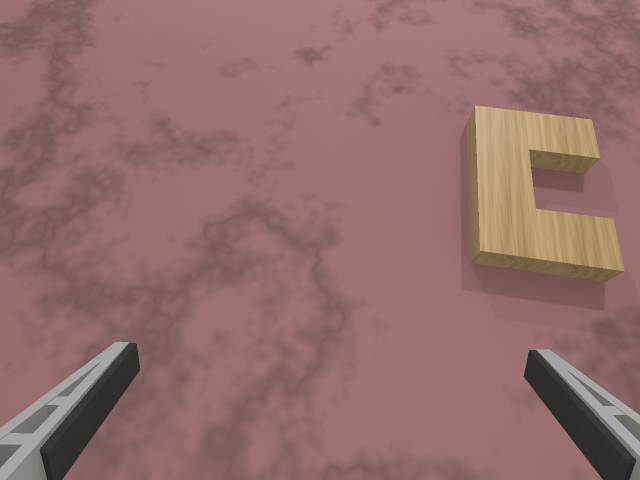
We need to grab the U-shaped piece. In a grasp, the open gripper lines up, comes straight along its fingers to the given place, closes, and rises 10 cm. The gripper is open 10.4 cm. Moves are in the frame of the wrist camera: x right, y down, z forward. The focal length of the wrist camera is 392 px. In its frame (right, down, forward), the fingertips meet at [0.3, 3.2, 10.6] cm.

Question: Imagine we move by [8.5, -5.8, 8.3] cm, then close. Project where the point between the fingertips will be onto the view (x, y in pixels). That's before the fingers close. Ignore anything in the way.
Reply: [503, 185]

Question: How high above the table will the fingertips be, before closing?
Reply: 1.0 cm

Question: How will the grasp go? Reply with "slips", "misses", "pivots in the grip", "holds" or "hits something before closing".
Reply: holds

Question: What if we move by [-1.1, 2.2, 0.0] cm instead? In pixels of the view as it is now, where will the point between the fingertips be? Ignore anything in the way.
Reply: [292, 441]

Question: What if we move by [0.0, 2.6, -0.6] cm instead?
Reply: [333, 470]

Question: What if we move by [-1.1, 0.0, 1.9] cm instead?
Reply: [295, 341]

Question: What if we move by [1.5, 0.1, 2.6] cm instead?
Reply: [375, 338]
